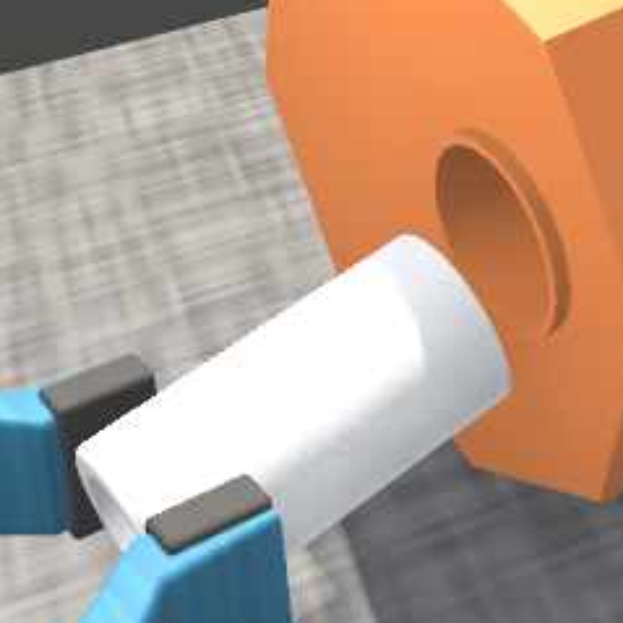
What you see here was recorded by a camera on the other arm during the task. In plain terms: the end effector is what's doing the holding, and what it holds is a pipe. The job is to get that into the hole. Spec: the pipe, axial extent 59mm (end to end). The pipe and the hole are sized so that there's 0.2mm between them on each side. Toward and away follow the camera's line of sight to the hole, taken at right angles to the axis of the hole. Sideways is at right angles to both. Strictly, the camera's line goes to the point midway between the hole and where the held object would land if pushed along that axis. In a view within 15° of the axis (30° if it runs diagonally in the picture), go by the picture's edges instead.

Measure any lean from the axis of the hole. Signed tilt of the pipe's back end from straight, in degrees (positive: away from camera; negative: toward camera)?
+4°
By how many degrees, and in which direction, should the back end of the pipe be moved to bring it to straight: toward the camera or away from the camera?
4°, toward the camera
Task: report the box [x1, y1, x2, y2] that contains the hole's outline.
[435, 144, 549, 331]
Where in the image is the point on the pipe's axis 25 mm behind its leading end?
[322, 405]
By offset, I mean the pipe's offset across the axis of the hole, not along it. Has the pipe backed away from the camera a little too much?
Yes
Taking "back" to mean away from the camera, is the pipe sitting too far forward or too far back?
too far back
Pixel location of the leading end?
[451, 316]
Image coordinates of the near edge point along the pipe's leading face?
[480, 304]
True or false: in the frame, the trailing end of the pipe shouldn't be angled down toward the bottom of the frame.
True
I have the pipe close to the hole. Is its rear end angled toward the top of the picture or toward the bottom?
Bottom
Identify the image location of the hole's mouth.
[490, 238]
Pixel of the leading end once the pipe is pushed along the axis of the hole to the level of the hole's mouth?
[472, 305]
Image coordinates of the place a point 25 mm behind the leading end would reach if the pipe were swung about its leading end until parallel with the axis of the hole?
[317, 387]
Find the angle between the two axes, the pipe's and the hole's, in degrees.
8
